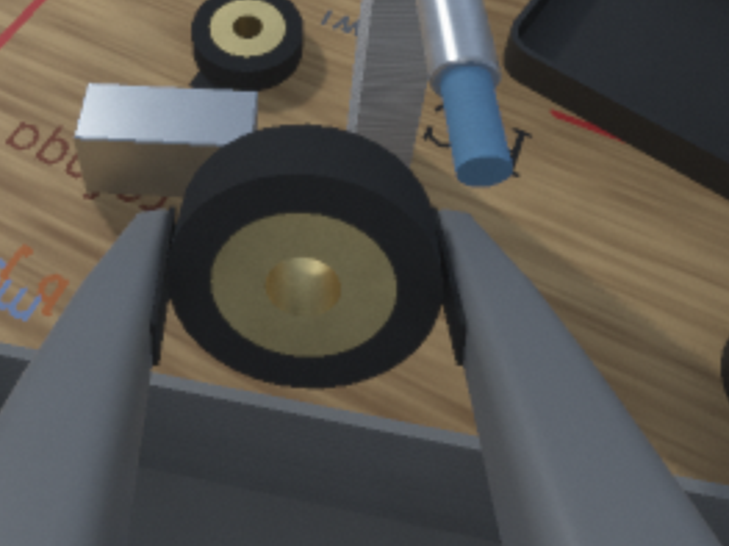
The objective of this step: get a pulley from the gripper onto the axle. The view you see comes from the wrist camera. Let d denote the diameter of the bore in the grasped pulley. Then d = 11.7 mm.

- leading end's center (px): [306, 227]
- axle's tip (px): [484, 172]
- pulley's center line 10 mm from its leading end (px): [303, 273]
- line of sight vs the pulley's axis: 42 degrees
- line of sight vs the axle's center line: 59 degrees
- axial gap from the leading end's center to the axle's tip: 8.5 mm
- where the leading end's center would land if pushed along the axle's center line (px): [305, 182]
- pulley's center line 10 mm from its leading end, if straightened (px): [308, 287]
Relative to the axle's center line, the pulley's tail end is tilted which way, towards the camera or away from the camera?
towards
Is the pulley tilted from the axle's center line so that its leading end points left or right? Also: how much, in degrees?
1 degree right
